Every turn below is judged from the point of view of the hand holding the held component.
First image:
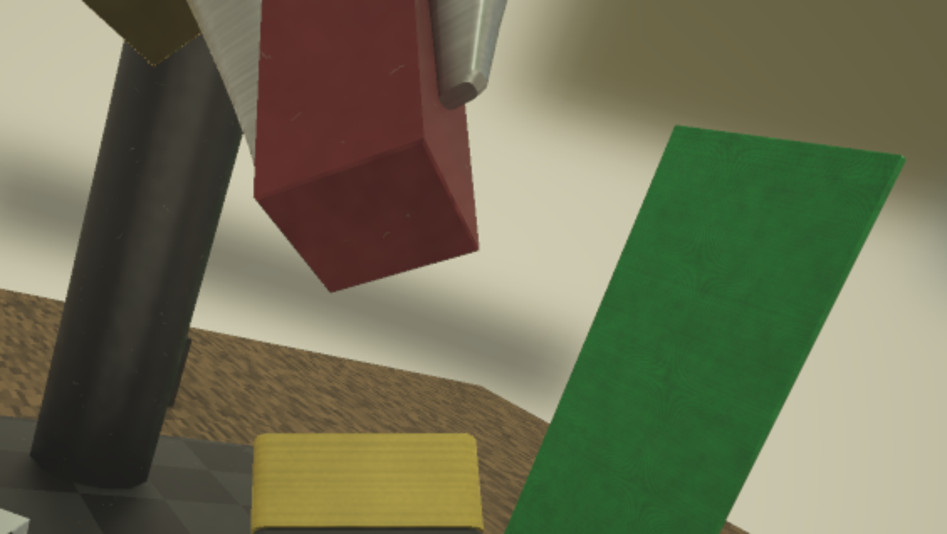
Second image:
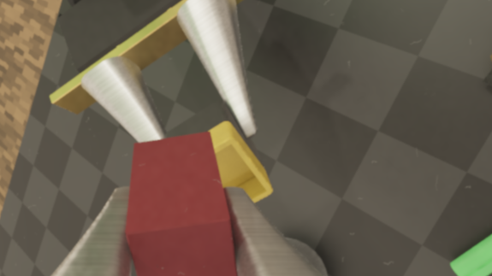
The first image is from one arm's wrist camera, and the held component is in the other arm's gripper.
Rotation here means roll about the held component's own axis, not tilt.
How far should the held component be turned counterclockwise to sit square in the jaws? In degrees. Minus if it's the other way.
-10
